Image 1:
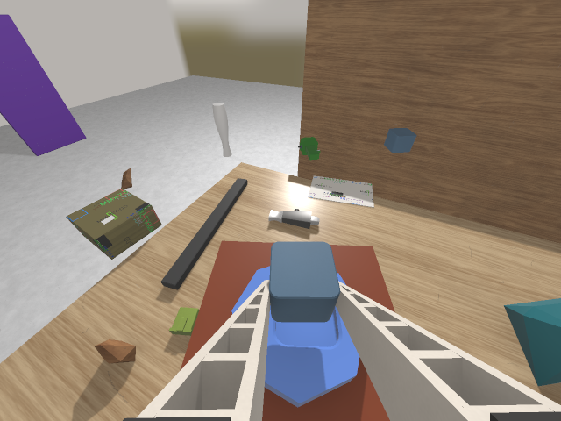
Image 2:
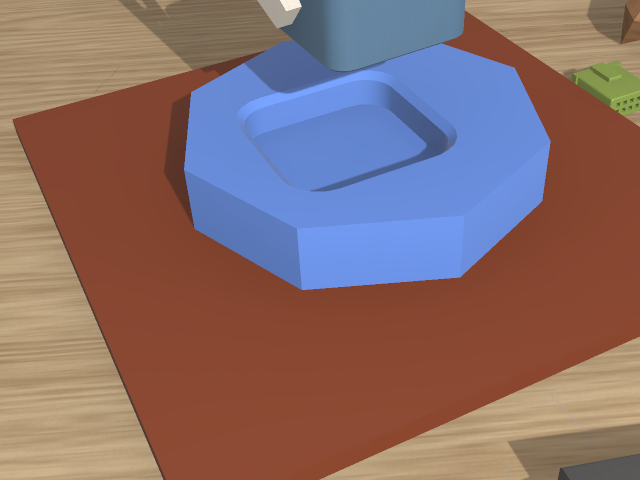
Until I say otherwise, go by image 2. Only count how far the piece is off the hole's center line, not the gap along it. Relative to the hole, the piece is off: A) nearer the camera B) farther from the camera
B
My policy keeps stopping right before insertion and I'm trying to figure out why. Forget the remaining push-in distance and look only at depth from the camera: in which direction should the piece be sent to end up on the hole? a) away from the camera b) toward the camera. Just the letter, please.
b
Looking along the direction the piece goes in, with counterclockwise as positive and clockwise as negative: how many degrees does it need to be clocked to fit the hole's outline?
-2°
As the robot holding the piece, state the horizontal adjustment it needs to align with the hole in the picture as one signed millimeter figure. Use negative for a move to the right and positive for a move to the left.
+5.9 mm
